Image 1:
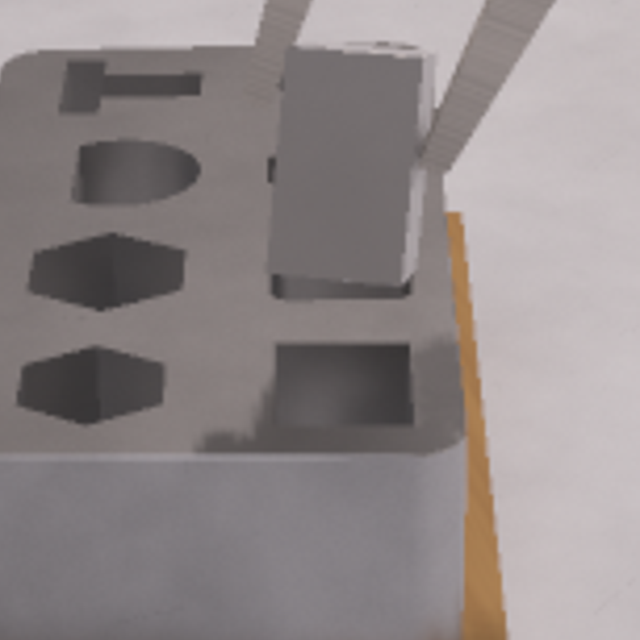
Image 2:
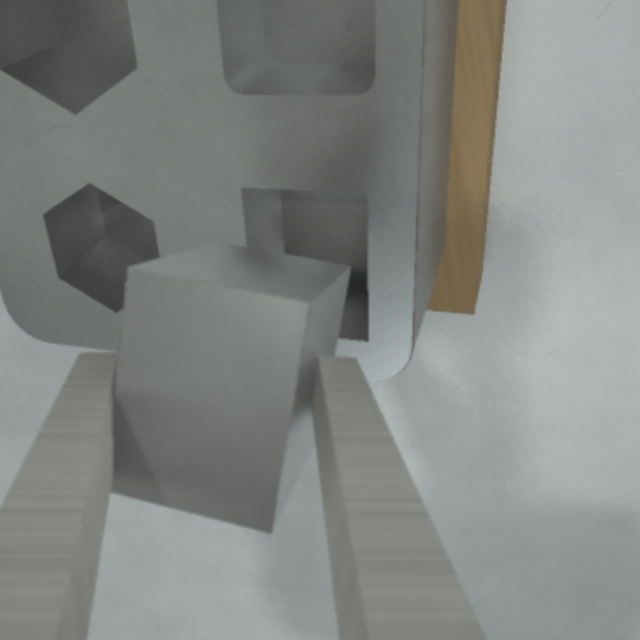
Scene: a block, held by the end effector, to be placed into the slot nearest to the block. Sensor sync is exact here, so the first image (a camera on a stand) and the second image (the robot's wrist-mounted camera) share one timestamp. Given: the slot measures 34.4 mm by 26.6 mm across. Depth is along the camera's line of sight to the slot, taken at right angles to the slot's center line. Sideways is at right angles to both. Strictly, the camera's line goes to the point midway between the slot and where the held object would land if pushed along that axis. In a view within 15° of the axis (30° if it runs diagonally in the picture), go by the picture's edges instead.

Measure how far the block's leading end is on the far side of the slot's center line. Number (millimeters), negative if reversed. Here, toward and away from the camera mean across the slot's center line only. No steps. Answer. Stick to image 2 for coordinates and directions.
2.1
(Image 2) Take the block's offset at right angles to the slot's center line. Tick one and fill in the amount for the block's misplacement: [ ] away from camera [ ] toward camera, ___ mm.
Away from camera, 2.1 mm
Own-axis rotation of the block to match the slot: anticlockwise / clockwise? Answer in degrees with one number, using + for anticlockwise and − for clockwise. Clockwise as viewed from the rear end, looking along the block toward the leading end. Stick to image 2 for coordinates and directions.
8
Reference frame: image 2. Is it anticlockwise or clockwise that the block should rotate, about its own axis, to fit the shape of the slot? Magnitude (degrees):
8° anticlockwise
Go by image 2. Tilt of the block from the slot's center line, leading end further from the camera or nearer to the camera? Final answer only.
Further
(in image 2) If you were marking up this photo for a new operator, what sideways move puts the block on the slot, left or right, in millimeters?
Left, 1.2 mm
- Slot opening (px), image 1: (342, 383)
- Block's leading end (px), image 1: (342, 271)
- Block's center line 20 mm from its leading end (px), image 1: (352, 168)
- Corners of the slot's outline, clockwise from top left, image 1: (275, 342), (409, 341), (414, 426), (273, 426)
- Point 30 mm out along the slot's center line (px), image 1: (342, 246)
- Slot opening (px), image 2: (306, 267)
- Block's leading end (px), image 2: (269, 339)
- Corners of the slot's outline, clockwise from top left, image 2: (240, 187), (368, 193), (368, 341), (254, 329)
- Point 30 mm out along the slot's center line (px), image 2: (262, 340)
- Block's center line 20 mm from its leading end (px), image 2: (243, 364)
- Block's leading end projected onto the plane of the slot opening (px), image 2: (307, 277)
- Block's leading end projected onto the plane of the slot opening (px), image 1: (342, 389)
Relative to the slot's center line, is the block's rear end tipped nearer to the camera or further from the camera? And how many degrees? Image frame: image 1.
20° further
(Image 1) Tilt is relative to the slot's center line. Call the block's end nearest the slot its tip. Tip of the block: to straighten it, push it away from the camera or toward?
Away
